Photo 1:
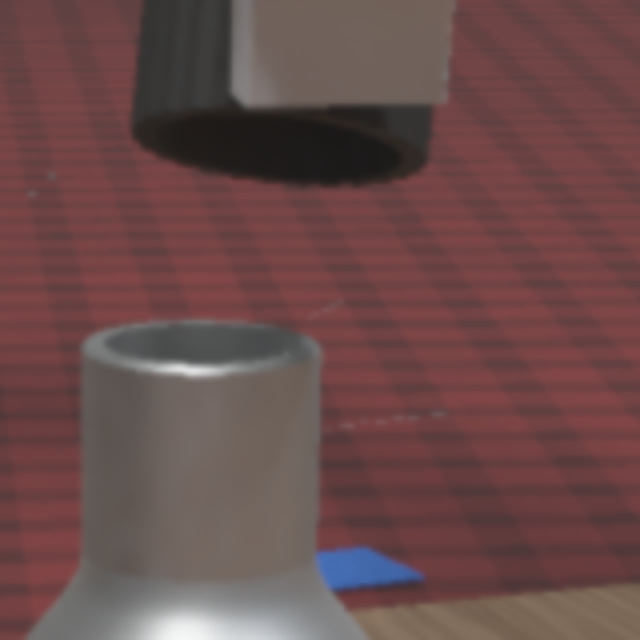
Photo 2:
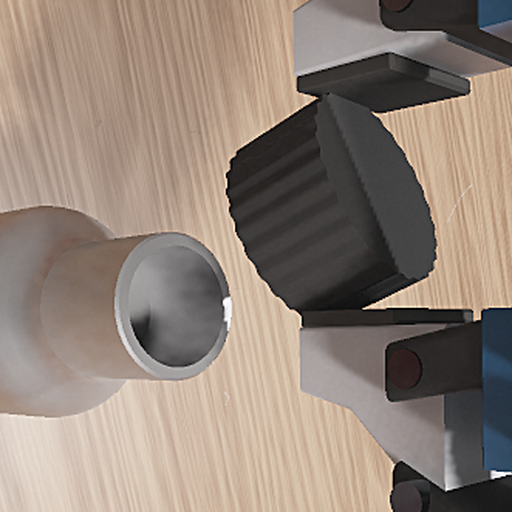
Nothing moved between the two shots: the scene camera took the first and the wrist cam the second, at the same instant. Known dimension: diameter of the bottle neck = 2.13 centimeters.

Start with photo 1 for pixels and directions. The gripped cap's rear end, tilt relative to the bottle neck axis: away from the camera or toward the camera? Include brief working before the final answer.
If it were straight, the gripped cap would be seen about 81° from end-on
It's seen about 104° from end-on
Its rear end leans 104 - 81 = 23° away from the camera, so its leading end points toward the camera
So: Away
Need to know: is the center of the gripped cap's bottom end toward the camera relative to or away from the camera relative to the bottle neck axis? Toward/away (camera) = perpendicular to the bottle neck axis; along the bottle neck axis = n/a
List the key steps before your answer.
Photo 1: leading end at [278, 148], bottle neck at [201, 343]
Photo 2: leading end at [293, 234], bottle neck at [178, 306]
Let g be the gap along the axis, d the offset away from photo 1's camera, and s the offset to the right in photo 1
s ≈ 6.6 mm
In photo 1 it looks 16.9 mm out along the axis: 0.98 g + 0.2 d = 16.9
In photo 2 it looks -9.2 mm across the axis (down is positive): -0.98 d + 0.2 s = -9.2
Solving: g = 15.1 mm, d = 10.7 mm
So: Away
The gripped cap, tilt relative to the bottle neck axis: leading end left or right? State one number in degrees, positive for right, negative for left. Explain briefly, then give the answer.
Leading end at [278, 148]
10 mm back along its center line: [290, 34]
If it were straight, that would be at [281, 30]
The difference has a component of 10.2 px right
At about 11.26 px/mm, that's 10.2 / 11.26 = 0.9 mm
Its rear end leans asin(0.9 / 10) = 5° that way, so its leading end points left
So: -5
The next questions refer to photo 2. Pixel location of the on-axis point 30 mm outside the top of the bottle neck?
[338, 298]
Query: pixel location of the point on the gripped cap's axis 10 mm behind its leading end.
[351, 201]
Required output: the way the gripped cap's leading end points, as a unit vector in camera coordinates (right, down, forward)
[-0.78, 0.36, 0.51]
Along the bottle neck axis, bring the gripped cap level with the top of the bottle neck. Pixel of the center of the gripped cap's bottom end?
[219, 242]
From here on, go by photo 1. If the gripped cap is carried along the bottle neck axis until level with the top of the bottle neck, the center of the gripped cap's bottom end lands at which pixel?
[275, 320]
